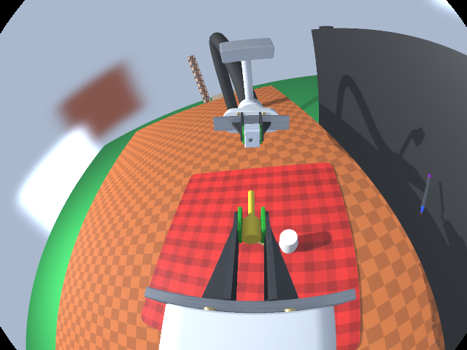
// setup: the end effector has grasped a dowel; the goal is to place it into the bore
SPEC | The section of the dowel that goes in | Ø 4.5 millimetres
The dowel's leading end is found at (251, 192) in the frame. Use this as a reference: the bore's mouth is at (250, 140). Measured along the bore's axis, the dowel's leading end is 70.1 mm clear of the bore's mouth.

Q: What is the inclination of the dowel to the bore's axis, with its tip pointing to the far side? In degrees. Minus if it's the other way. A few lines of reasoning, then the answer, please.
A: If it were straight, the dowel would be seen about 48° from end-on
It's seen about 43° from end-on
Its rear end leans 48 - 43 = 5° to the near side, so its tip points to the far side
Answer: 5
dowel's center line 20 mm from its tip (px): (251, 213)
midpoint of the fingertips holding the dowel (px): (251, 214)
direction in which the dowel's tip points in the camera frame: [0.06, -0.63, 0.78]
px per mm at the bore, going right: 1.0
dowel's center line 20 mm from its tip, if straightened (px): (251, 215)
